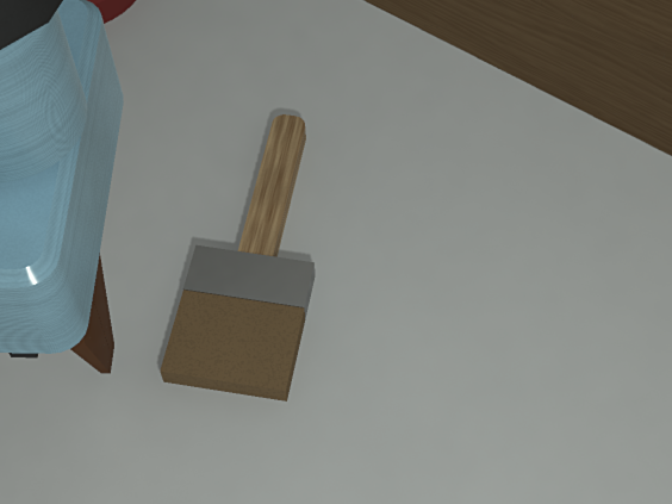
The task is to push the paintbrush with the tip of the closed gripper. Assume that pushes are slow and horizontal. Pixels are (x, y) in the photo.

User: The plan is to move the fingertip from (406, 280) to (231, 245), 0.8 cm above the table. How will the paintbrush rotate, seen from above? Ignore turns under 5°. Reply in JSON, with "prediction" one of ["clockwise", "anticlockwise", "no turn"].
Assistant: {"prediction": "anticlockwise"}
